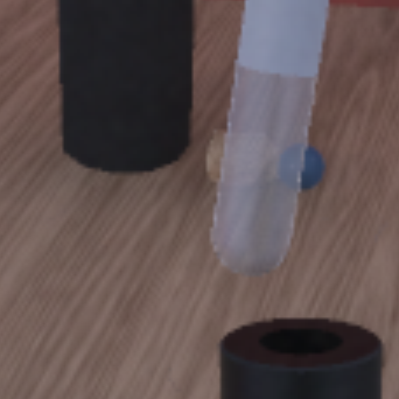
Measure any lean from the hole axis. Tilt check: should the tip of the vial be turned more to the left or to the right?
right
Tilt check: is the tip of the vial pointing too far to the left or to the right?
left
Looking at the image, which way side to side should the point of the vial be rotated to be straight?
Right
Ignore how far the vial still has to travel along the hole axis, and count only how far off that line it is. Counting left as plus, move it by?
-6.4 mm
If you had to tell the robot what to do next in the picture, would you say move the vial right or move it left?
I'd say move it right.
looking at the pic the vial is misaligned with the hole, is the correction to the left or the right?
to the right
